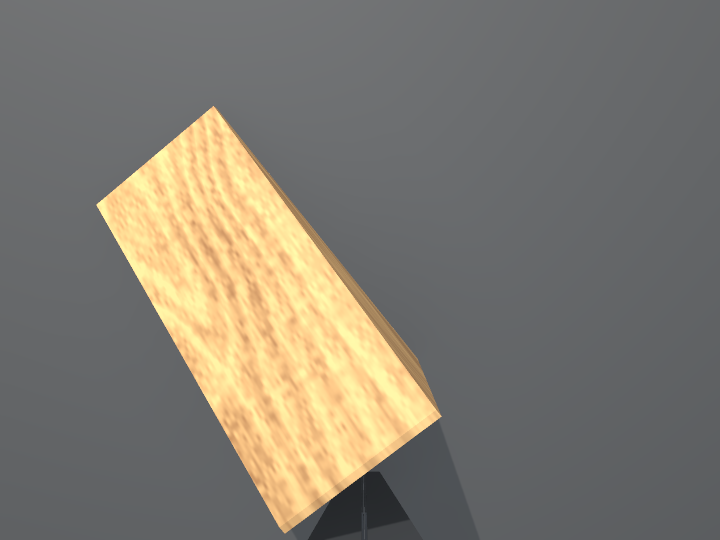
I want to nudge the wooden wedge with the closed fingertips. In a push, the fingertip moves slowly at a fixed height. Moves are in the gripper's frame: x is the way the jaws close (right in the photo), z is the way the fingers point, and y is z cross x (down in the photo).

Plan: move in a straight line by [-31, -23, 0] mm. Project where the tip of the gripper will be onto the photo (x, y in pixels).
[262, 420]

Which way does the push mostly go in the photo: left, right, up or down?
left

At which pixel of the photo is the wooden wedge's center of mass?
[284, 329]

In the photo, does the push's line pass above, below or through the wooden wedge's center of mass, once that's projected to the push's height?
Below it

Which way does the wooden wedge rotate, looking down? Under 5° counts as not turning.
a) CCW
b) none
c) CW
c
